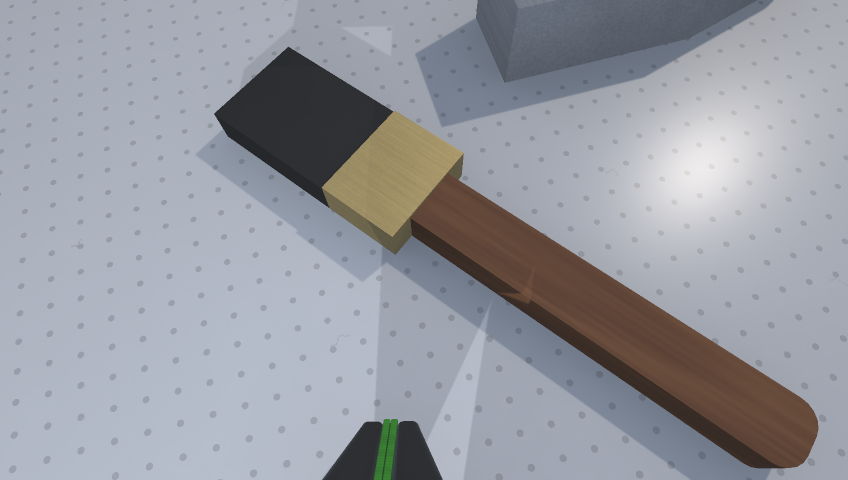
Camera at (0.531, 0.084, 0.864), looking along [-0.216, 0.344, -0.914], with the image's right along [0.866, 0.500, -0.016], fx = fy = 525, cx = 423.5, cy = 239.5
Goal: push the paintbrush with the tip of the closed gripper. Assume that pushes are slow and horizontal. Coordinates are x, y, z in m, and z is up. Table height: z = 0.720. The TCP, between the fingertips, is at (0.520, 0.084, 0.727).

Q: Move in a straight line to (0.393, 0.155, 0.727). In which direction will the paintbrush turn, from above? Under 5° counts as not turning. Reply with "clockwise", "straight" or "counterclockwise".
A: straight
